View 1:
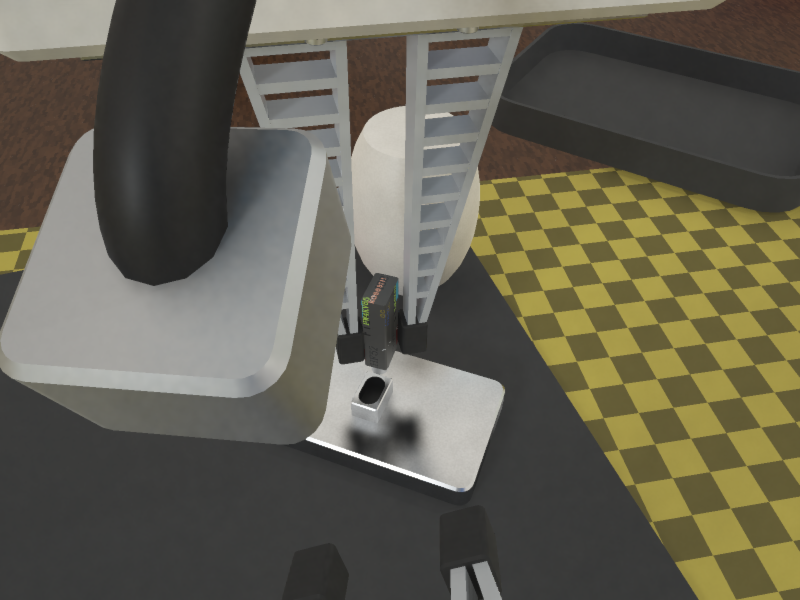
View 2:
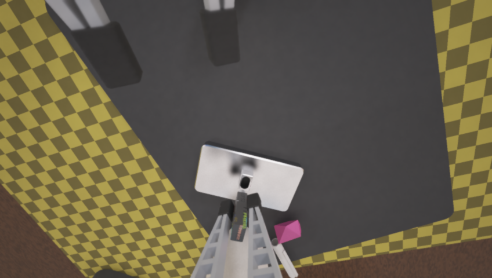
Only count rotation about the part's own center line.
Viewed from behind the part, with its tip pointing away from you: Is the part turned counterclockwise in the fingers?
no
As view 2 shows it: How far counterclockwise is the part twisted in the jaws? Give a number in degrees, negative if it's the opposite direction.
-31
